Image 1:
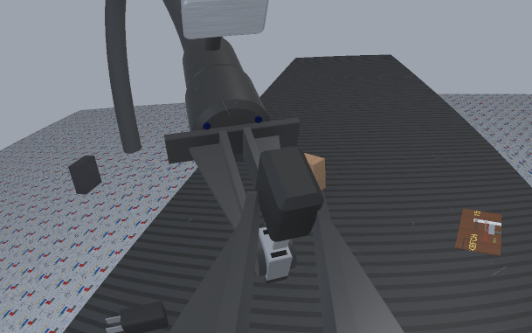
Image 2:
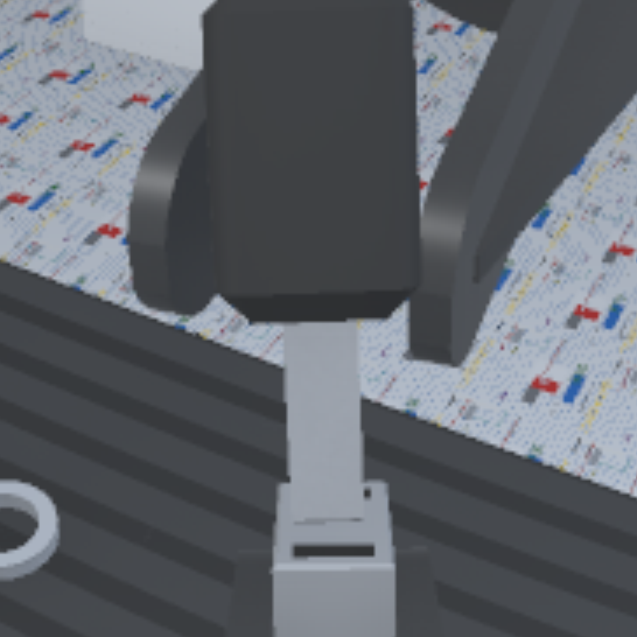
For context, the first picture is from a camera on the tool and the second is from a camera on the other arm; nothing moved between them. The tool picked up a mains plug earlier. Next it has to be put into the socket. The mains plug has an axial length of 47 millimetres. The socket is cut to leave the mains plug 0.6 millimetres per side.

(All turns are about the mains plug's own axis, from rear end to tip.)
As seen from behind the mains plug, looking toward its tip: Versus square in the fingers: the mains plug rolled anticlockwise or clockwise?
Anticlockwise
